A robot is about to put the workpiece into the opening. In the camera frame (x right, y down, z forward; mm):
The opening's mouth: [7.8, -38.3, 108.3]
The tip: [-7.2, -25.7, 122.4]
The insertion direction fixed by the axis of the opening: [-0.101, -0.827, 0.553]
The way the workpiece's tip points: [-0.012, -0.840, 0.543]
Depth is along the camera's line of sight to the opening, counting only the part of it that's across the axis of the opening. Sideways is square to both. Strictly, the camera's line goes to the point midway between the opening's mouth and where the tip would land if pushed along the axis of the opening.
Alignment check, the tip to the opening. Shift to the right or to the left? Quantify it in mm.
Right, 17 mm

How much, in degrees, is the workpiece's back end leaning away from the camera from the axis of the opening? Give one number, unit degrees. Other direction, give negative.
0

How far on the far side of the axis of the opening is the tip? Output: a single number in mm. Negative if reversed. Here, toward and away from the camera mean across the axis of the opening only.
17
